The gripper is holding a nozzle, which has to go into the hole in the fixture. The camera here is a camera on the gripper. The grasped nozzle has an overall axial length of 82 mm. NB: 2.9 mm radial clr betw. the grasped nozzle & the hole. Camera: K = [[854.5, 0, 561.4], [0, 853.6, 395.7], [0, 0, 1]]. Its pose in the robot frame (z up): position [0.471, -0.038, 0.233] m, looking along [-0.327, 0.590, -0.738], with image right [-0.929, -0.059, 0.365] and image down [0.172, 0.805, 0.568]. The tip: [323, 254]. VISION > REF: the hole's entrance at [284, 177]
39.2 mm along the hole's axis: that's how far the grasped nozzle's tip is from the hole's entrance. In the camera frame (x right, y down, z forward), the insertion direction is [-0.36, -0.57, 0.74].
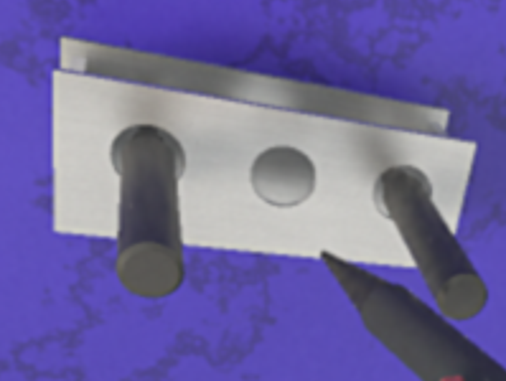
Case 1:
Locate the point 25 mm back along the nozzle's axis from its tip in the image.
[382, 305]
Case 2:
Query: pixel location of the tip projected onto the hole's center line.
[307, 249]
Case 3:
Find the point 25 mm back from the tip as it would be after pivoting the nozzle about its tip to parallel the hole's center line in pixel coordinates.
[345, 313]
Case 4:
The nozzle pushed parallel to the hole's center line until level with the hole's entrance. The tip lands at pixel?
[298, 182]
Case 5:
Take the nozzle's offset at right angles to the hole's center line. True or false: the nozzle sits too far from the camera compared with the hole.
True
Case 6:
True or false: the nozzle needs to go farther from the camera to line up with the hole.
False
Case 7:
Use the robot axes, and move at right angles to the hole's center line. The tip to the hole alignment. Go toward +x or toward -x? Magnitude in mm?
3.1 mm +x
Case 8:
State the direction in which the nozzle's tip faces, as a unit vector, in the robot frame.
[0.29, 0.00, -0.96]
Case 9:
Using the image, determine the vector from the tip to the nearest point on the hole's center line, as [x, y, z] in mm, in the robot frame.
[3.1, -1.6, 0.0]
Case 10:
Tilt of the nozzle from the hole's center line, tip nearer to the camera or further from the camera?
nearer
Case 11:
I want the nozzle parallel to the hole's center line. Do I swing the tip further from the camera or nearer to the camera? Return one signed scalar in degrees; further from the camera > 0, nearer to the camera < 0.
3.0
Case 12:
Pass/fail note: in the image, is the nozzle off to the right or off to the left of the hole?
Off to the right
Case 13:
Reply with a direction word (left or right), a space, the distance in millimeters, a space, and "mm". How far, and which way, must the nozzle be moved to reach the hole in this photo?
left 2.8 mm
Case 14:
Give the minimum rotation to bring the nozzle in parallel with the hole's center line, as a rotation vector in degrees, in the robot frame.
[0, 17, 0]
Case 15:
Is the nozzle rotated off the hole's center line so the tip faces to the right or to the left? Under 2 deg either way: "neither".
left
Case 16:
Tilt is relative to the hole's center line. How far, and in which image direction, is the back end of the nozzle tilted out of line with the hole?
16.6° to the right
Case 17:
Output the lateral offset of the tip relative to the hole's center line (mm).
3.5
